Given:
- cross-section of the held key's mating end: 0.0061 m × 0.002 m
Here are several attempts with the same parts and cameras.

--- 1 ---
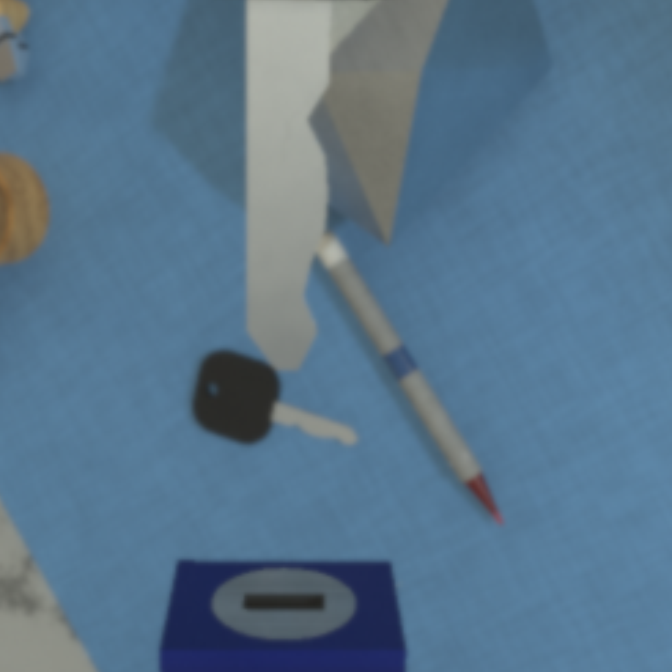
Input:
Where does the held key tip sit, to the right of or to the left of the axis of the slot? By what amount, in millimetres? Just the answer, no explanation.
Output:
0 mm

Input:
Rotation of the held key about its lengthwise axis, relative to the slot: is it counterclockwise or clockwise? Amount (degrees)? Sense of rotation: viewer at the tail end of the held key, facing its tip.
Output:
0 degrees

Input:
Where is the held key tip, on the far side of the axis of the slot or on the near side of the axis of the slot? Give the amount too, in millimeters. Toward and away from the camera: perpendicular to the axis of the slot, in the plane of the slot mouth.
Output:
0 mm

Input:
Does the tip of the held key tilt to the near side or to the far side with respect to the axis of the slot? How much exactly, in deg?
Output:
0 degrees

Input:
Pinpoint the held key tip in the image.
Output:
(286, 365)

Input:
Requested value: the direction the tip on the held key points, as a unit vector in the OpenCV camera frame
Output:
[-0.02, 0.94, 0.34]

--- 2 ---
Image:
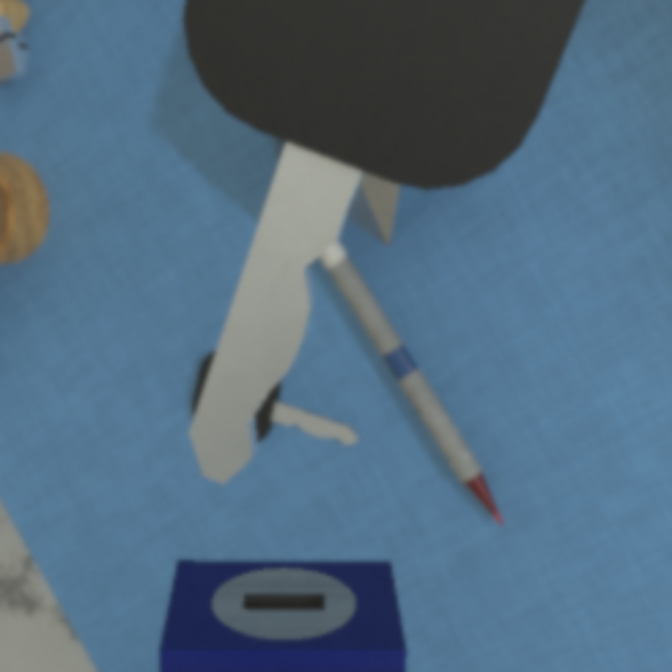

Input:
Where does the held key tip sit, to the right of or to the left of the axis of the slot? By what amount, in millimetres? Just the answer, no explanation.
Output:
Left, 6 mm

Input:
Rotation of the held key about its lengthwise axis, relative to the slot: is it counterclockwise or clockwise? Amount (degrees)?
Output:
Clockwise, 12 degrees

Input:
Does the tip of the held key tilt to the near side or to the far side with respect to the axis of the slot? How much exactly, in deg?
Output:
Far side, 2 degrees

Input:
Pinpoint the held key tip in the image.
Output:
(216, 475)

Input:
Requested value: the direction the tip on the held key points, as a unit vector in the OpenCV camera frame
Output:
[-0.33, 0.88, 0.34]

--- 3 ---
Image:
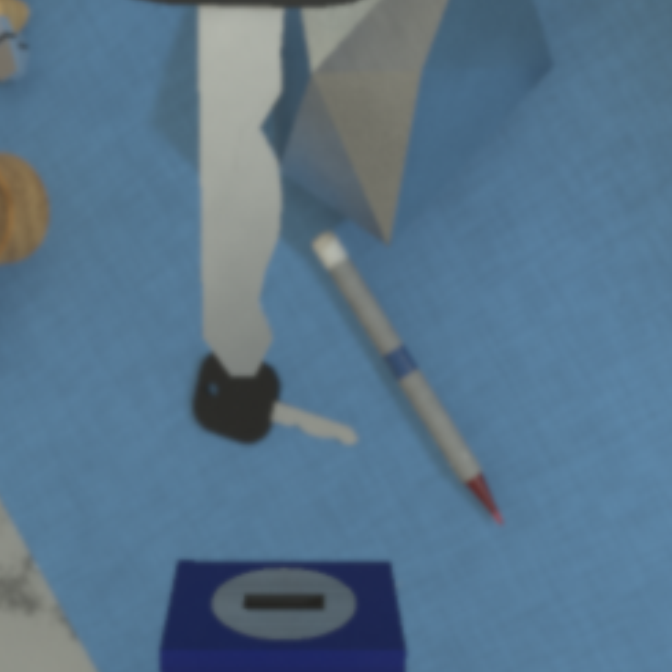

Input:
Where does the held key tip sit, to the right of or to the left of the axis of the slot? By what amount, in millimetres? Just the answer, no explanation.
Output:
Left, 3 mm

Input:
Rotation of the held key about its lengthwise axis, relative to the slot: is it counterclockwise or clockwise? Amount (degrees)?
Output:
0 degrees

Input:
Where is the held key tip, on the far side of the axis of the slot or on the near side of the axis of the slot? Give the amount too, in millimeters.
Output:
Far side, 1 mm

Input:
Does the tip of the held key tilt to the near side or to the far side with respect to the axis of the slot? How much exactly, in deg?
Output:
0 degrees

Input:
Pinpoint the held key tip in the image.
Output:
(243, 371)

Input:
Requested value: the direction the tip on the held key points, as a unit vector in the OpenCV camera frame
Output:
[-0.02, 0.94, 0.34]

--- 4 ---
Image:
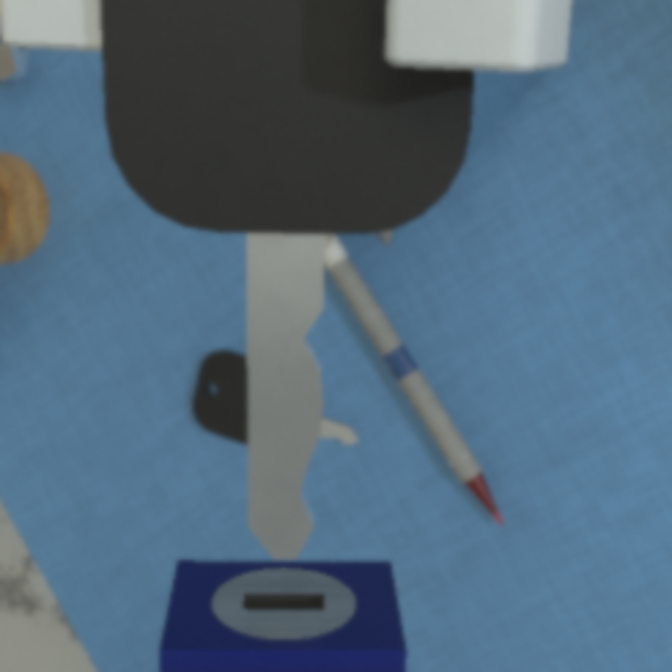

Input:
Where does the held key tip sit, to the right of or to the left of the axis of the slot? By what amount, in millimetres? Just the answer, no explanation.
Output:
0 mm

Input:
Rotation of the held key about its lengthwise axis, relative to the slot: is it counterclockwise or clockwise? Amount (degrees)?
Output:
0 degrees

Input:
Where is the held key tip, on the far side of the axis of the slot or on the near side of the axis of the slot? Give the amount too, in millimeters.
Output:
0 mm

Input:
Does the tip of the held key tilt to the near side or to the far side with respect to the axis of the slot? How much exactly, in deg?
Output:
0 degrees

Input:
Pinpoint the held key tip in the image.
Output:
(285, 554)

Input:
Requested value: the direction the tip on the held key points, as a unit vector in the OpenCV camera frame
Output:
[-0.02, 0.94, 0.34]

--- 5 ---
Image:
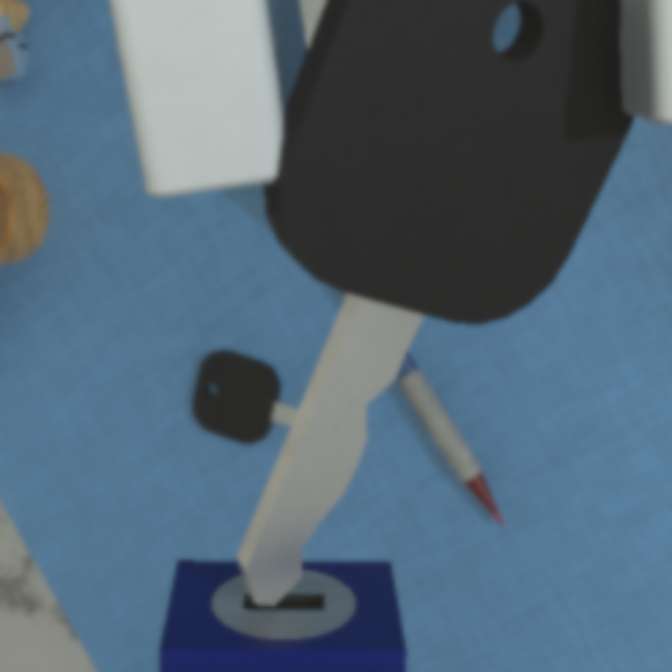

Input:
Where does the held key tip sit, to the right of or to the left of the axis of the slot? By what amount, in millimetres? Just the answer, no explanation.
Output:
Left, 2 mm

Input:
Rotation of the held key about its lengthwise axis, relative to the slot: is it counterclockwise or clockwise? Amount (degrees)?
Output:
Counterclockwise, 25 degrees

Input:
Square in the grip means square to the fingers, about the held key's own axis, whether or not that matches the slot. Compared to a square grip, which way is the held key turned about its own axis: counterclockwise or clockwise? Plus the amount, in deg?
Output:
Counterclockwise, 25 degrees

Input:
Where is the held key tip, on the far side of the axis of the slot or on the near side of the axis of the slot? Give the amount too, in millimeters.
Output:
Near side, 2 mm

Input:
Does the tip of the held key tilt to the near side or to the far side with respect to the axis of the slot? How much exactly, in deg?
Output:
0 degrees

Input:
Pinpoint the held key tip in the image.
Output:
(260, 597)

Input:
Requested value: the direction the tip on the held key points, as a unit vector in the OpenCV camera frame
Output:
[-0.38, 0.88, 0.30]

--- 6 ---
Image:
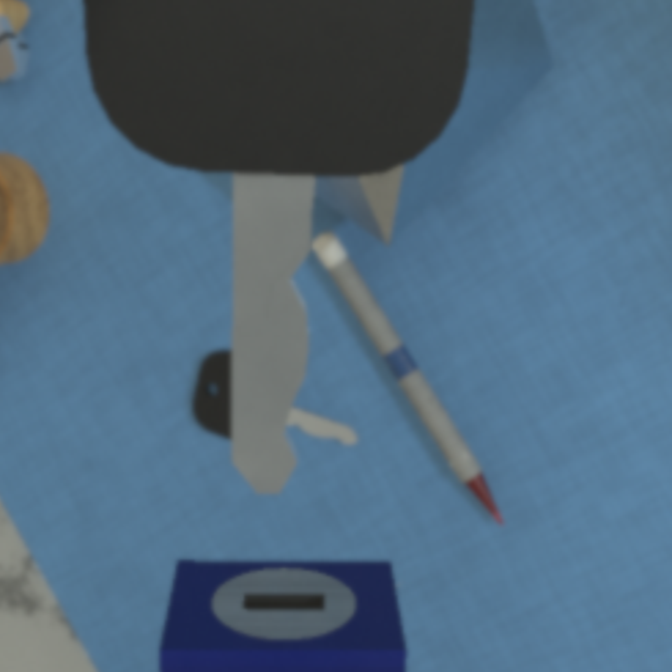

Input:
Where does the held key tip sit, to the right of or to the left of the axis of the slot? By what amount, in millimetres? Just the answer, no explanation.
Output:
Left, 1 mm

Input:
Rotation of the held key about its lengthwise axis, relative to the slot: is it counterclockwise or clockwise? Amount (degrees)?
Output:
0 degrees

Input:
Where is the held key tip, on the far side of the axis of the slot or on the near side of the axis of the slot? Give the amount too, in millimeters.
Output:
Far side, 3 mm

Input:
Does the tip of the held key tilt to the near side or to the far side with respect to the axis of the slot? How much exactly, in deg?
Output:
Far side, 8 degrees

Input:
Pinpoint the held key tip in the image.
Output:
(268, 487)

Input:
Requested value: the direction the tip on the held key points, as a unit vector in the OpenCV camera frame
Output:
[-0.05, 0.89, 0.46]

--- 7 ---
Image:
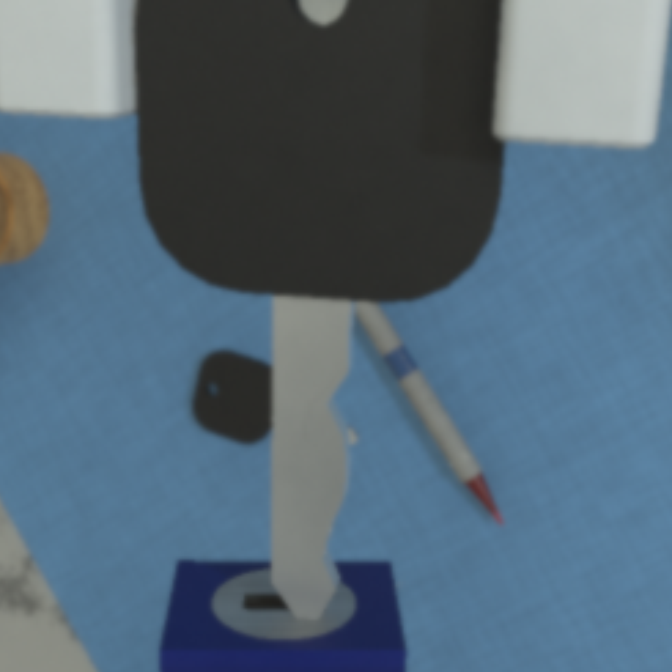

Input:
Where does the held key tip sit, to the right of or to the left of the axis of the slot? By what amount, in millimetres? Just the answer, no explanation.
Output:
Right, 2 mm

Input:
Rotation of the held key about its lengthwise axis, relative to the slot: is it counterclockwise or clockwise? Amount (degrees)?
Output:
Clockwise, 13 degrees

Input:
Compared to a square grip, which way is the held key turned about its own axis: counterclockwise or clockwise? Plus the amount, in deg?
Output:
Counterclockwise, 5 degrees

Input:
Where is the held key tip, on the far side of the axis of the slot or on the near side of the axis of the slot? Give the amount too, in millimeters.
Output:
Near side, 2 mm

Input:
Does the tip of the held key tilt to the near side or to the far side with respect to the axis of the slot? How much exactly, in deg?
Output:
0 degrees

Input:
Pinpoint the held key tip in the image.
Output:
(309, 613)

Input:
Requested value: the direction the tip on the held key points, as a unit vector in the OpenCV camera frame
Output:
[-0.02, 0.94, 0.34]

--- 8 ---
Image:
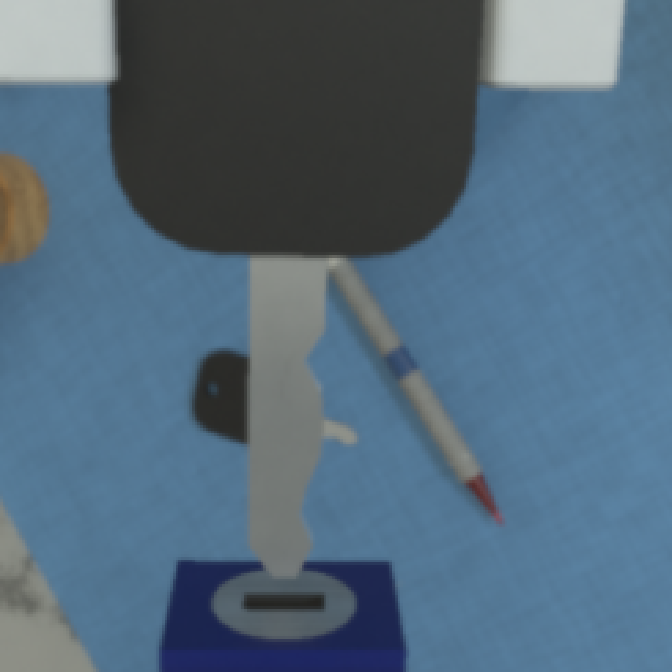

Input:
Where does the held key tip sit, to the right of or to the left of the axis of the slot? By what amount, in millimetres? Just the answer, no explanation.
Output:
0 mm

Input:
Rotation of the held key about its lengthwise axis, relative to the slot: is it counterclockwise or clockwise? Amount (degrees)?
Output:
0 degrees

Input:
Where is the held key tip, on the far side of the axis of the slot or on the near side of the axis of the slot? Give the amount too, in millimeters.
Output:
0 mm

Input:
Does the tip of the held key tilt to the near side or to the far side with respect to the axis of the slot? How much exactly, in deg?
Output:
0 degrees

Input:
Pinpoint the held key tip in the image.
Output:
(284, 572)

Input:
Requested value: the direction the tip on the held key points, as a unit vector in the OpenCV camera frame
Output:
[-0.03, 0.94, 0.34]
